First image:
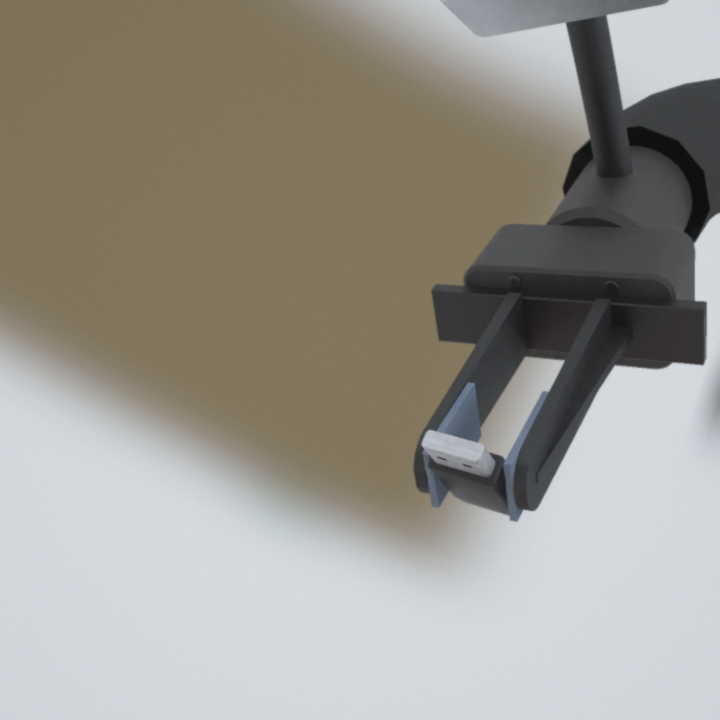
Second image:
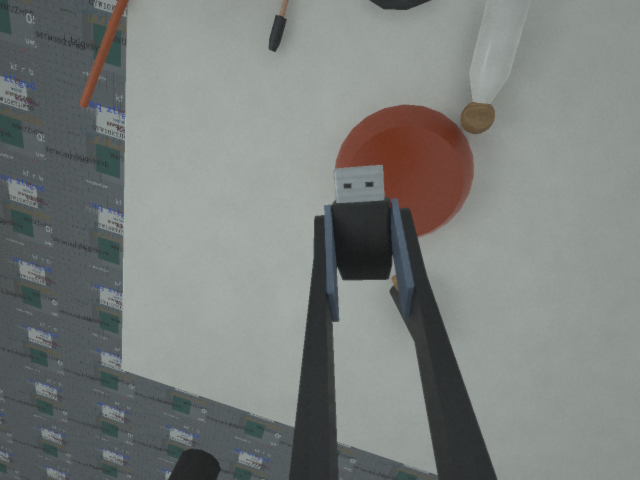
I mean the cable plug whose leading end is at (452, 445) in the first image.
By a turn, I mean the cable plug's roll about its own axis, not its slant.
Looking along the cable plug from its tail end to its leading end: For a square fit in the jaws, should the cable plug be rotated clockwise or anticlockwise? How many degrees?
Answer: 7° clockwise

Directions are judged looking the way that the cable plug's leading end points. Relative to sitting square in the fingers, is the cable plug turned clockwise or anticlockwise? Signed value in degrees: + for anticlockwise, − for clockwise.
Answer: 7
